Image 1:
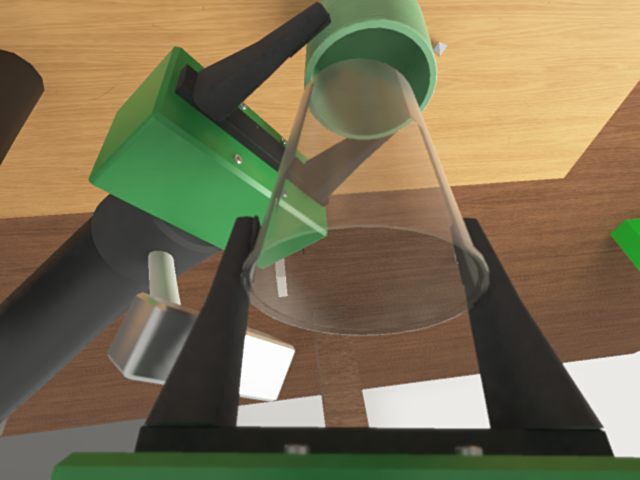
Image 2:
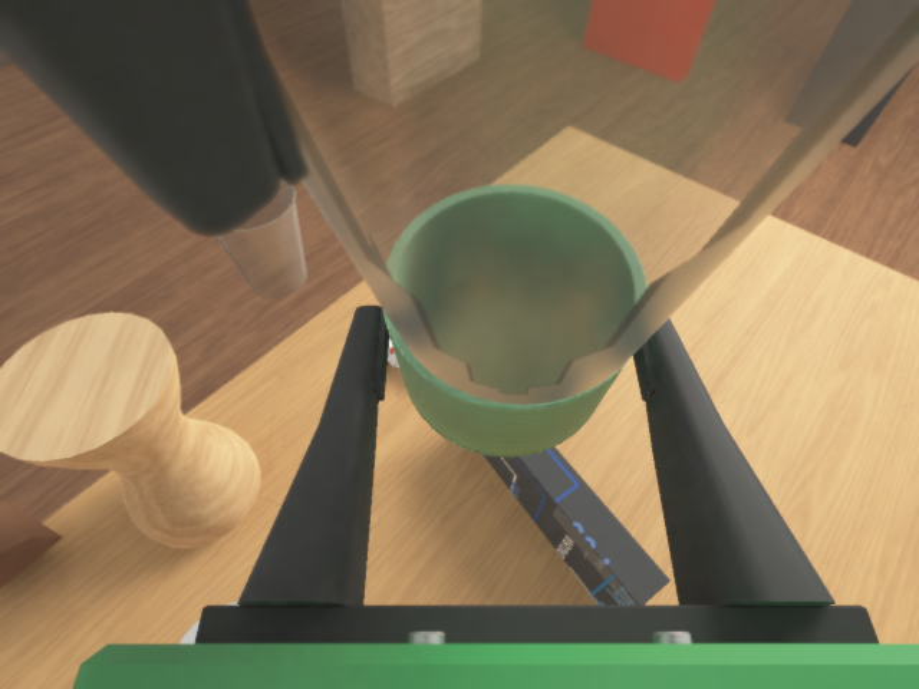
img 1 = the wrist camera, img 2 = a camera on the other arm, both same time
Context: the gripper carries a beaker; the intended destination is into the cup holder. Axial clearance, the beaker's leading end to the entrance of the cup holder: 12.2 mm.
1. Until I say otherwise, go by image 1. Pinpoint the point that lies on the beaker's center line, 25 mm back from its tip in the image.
(357, 153)
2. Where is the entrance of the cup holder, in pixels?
(369, 89)
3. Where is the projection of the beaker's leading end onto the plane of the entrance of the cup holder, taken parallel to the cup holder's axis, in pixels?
(355, 97)
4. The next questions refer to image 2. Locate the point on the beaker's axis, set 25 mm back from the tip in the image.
(527, 190)
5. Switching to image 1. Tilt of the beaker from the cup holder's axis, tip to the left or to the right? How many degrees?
1.3 degrees right
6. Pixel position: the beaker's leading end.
(356, 114)
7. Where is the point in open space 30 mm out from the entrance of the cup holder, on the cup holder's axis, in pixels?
(373, 133)
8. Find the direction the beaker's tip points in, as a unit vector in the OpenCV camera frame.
[0.04, -0.83, 0.56]
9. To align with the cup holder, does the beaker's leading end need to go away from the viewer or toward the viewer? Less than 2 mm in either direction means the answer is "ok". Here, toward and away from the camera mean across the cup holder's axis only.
toward
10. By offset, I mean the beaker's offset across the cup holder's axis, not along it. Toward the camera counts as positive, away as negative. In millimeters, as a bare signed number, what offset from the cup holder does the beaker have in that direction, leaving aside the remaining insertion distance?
-3.5
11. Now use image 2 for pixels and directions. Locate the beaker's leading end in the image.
(519, 280)
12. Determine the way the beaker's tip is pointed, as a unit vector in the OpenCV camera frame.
[0.05, 0.44, 0.90]
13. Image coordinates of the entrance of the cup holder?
(513, 282)
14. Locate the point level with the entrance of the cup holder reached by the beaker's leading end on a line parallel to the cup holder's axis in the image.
(514, 312)
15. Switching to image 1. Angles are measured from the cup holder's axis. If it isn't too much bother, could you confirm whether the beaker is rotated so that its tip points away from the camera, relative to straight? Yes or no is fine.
Yes
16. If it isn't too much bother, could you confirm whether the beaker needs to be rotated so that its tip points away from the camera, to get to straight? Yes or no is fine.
No
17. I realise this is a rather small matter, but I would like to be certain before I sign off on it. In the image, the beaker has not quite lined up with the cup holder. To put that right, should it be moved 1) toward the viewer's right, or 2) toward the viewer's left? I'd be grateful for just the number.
1
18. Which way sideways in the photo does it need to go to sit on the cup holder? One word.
right
